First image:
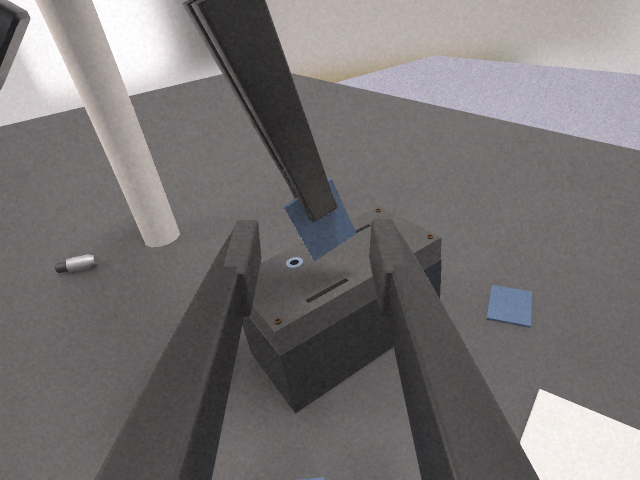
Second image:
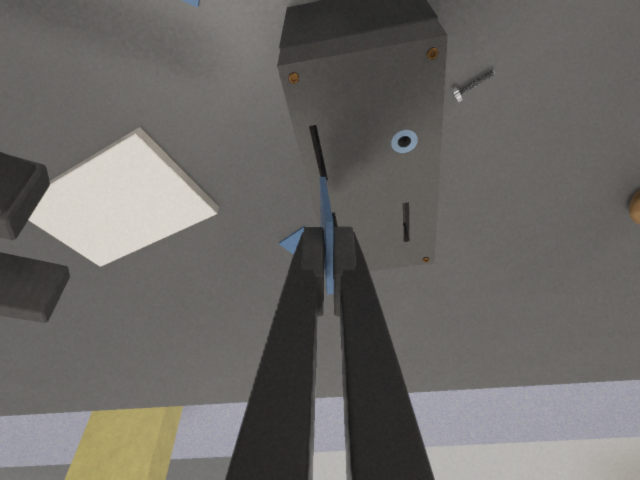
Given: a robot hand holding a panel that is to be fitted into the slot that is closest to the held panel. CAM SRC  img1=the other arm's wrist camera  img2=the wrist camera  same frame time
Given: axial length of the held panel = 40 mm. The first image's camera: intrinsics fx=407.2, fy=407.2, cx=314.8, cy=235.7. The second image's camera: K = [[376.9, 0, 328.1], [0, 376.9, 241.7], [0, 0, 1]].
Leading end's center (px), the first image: [334, 246]
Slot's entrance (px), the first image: [327, 290]
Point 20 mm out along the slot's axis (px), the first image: [323, 264]
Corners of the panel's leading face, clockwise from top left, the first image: [312, 259], [354, 232], [356, 233], [314, 261]
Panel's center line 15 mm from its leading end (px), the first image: [325, 227]
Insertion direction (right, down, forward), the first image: [0.13, 0.84, 0.53]
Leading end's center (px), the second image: [323, 209]
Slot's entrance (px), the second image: [319, 154]
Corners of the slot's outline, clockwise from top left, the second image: [308, 125], [316, 124], [328, 180], [321, 181]
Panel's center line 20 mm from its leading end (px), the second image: [326, 231]
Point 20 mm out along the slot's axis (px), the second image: [319, 180]
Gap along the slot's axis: 28.2 mm
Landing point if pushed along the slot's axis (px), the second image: [322, 170]
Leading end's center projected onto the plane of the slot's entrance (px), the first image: [339, 283]
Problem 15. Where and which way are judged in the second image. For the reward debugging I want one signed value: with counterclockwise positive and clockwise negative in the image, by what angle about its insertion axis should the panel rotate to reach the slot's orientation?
9°
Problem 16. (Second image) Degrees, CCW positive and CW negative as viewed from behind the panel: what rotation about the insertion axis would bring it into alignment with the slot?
9°
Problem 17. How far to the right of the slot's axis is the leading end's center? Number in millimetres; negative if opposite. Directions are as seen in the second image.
1.8
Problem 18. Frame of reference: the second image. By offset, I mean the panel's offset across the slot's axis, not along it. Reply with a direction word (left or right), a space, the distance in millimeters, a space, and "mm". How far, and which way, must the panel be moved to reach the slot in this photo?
left 1.8 mm
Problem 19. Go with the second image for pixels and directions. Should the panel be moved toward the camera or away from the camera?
toward the camera
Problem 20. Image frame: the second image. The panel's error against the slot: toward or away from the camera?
Away
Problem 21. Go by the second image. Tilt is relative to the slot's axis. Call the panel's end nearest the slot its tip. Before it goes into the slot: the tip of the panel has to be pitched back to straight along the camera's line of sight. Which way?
Toward the lens
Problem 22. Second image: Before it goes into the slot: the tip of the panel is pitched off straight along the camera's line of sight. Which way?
Away from the lens
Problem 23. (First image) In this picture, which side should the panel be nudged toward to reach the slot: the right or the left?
It should be nudged toward the left.
